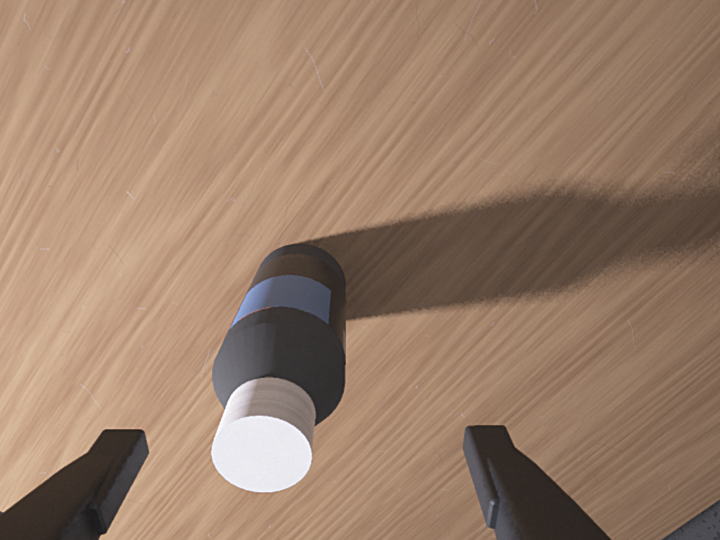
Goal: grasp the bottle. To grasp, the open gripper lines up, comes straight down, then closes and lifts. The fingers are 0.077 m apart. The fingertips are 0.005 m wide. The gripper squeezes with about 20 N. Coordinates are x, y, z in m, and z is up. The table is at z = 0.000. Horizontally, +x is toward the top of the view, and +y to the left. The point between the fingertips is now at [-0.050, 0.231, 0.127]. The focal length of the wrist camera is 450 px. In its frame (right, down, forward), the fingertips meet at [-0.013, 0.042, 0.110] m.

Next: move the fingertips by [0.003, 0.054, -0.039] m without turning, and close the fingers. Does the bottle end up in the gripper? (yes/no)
no

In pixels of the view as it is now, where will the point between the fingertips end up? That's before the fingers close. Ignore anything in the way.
[147, 344]

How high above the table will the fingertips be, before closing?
0.088 m

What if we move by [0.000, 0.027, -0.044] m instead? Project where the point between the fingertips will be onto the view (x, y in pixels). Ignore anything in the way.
[238, 344]

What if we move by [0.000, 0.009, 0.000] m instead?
[271, 439]
